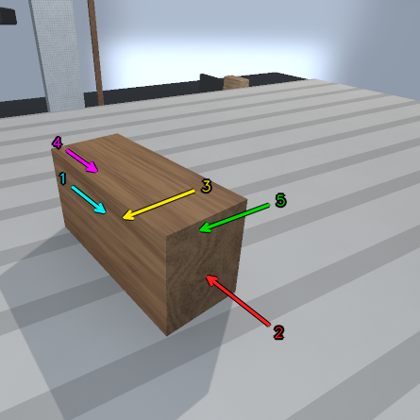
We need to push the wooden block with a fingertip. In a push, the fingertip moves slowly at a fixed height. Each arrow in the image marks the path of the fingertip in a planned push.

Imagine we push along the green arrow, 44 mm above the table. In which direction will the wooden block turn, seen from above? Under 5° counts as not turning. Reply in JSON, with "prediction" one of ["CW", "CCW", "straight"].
{"prediction": "CW"}
